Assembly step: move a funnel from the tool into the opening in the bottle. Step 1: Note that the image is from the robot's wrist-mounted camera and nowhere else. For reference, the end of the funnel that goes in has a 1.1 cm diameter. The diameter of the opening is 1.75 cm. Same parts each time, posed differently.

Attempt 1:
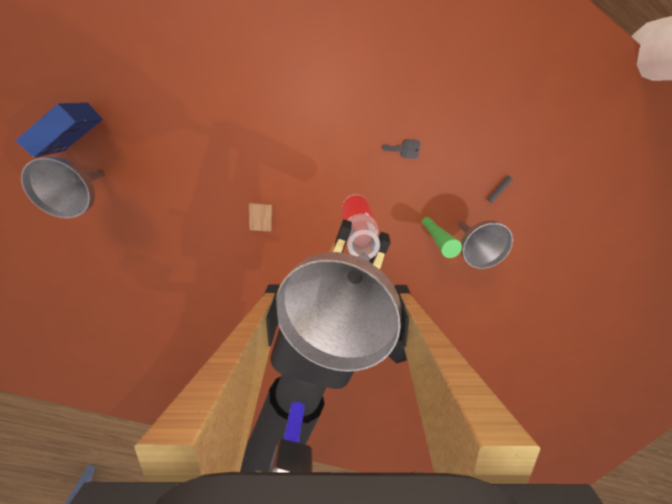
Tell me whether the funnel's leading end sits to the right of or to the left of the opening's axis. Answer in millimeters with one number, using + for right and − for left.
-2.0
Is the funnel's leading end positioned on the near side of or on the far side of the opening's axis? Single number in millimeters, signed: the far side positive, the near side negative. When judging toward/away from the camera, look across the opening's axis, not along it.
5.3
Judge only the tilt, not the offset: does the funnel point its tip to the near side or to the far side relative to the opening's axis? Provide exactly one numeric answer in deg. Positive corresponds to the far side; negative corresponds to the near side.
3
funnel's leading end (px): (363, 258)

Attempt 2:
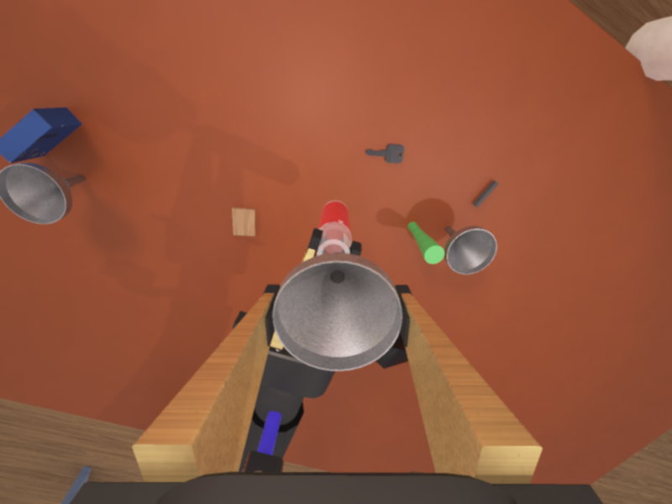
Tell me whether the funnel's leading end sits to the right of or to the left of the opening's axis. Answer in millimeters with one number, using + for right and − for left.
3.0
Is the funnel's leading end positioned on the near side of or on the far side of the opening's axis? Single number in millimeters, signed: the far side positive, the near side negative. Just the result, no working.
0.2
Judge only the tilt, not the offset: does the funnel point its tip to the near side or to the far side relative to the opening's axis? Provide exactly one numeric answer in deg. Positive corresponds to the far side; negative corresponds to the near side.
0
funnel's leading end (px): (337, 257)

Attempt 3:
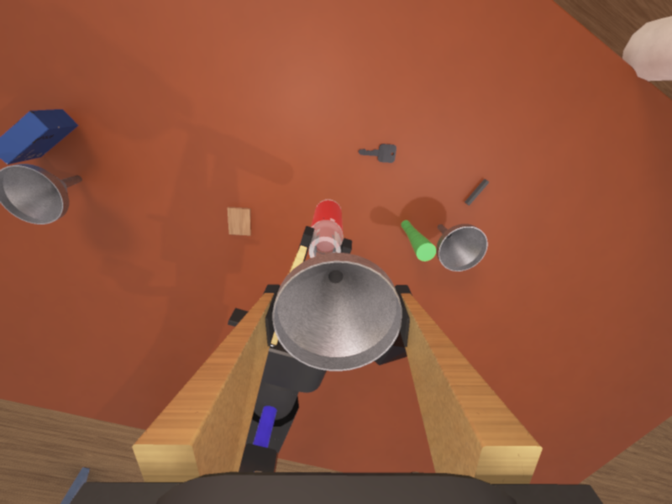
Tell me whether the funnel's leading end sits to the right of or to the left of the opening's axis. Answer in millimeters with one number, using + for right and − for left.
7.6
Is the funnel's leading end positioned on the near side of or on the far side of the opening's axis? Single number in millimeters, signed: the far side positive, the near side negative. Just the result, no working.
-0.6
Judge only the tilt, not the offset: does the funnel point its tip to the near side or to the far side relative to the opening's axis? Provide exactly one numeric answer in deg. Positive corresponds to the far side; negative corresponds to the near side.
0
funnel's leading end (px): (334, 257)

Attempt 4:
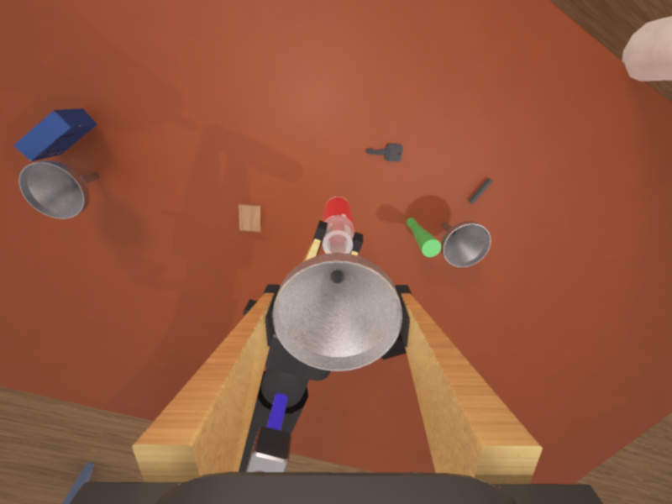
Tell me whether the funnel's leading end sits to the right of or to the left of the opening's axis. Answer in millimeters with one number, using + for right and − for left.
0.0
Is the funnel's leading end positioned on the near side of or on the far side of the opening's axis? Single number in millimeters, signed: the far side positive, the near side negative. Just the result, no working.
0.0
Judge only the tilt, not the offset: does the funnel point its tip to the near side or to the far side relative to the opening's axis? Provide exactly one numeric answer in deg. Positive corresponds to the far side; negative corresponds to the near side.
0
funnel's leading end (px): (337, 257)

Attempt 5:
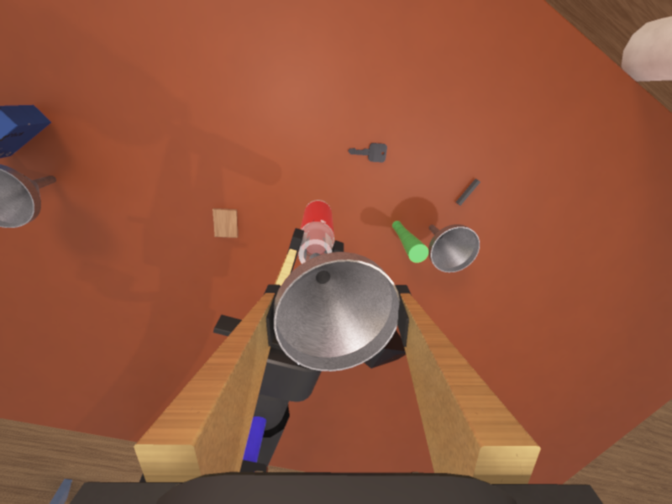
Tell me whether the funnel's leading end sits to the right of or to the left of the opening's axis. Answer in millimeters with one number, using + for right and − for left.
0.2
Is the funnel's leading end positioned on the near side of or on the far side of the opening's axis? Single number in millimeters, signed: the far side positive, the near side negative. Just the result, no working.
2.3
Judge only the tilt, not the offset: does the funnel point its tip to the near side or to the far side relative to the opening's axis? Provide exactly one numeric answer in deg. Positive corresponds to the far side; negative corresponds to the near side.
1
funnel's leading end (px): (315, 258)

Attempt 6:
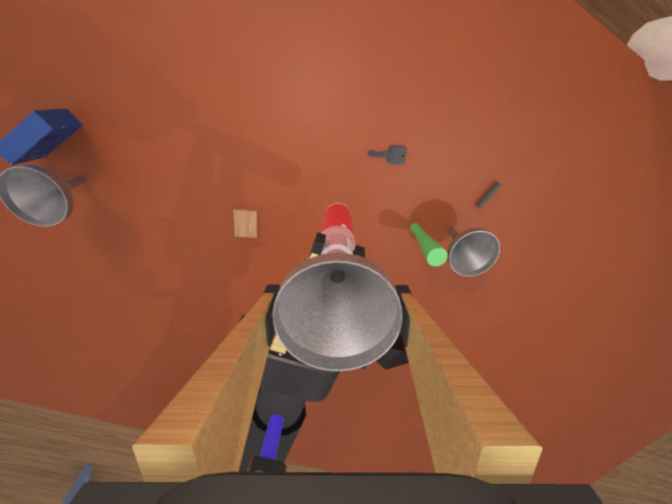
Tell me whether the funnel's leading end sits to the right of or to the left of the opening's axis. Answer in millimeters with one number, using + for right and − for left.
0.4
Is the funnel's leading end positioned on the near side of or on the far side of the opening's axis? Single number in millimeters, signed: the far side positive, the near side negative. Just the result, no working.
-2.4
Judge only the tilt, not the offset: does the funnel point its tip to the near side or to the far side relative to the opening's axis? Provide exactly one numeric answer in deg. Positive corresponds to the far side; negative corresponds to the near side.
0
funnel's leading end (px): (337, 257)

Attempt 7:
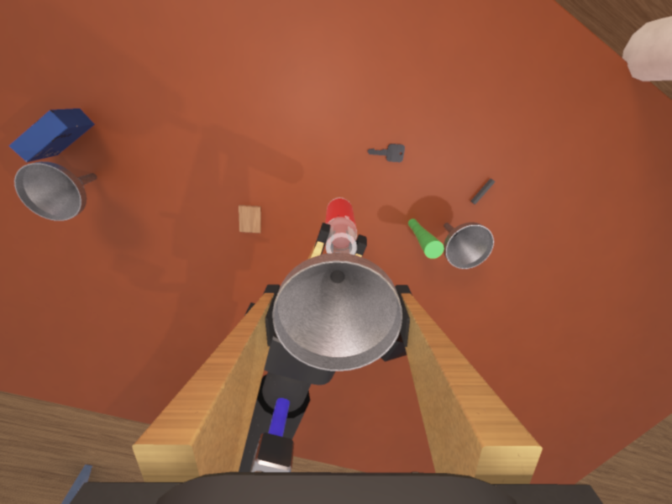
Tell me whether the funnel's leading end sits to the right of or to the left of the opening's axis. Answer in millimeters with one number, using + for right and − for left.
-2.9
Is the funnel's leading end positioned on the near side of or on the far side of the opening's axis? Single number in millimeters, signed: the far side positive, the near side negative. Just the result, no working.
-0.3
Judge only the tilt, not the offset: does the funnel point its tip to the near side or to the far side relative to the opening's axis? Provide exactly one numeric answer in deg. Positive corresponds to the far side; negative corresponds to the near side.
0
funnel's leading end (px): (337, 257)

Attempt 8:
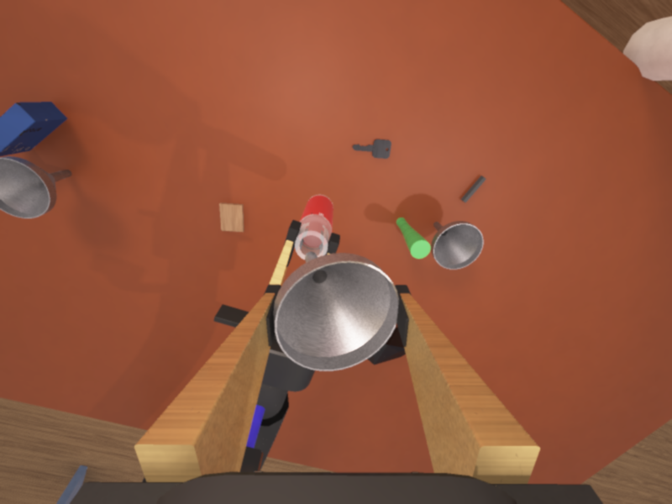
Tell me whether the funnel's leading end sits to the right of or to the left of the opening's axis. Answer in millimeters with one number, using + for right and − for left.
1.3
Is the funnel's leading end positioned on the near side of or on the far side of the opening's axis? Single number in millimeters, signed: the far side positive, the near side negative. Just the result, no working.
5.1
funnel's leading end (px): (310, 257)
